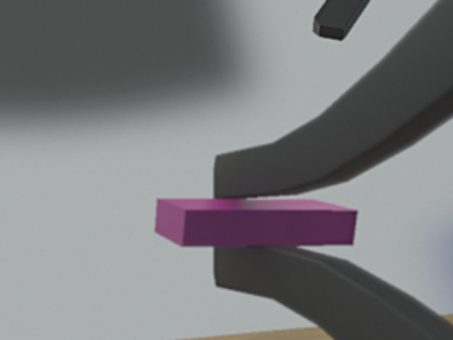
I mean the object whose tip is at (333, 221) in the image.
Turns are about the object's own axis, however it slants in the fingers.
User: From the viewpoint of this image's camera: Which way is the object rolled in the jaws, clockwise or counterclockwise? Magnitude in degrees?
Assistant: clockwise, 11°
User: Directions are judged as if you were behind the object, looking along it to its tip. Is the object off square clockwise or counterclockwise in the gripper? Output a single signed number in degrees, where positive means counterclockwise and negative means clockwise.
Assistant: -11
